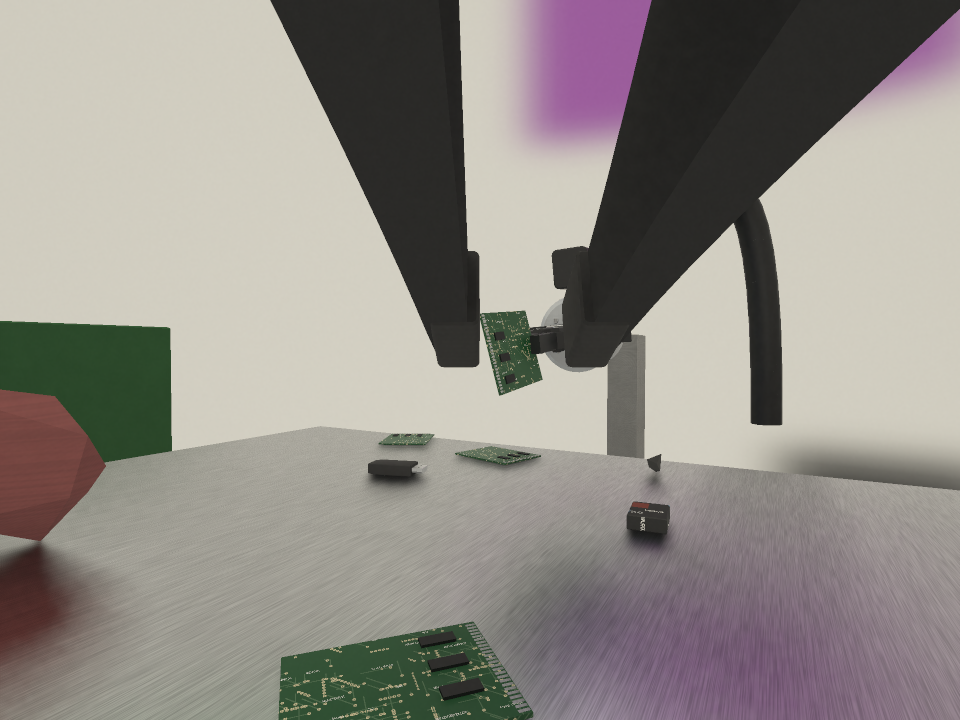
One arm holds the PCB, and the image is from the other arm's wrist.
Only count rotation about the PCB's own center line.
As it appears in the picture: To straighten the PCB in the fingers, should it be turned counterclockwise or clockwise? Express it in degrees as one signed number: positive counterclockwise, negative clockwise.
-10
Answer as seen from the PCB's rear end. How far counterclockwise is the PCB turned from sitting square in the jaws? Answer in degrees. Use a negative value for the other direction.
-10
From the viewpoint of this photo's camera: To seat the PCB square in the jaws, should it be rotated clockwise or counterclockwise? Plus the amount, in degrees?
clockwise, 10°
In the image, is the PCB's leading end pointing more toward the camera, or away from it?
toward
